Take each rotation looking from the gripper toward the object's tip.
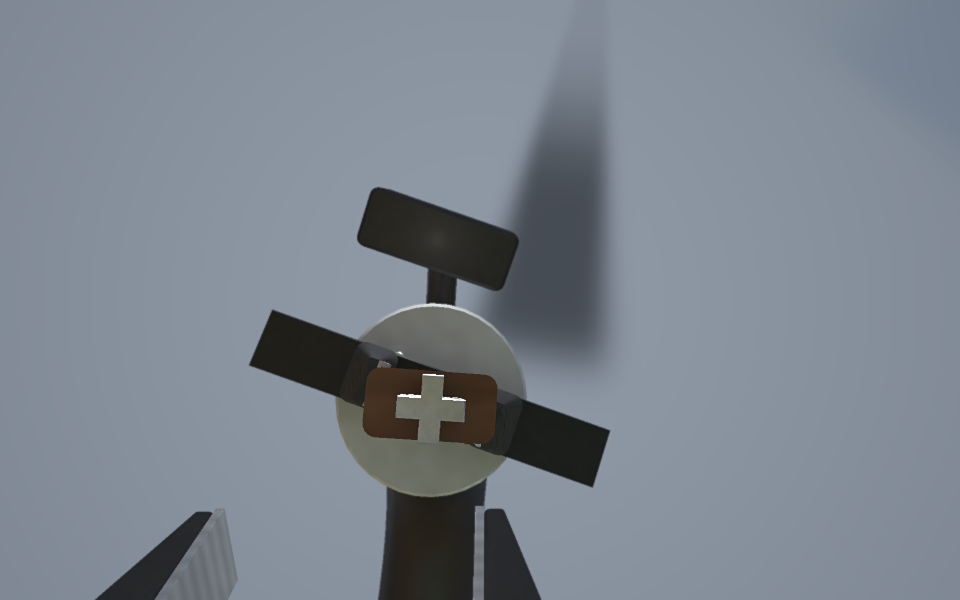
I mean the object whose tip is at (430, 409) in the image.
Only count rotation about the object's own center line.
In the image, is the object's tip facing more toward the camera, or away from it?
toward
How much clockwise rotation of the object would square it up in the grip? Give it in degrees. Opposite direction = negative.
-15
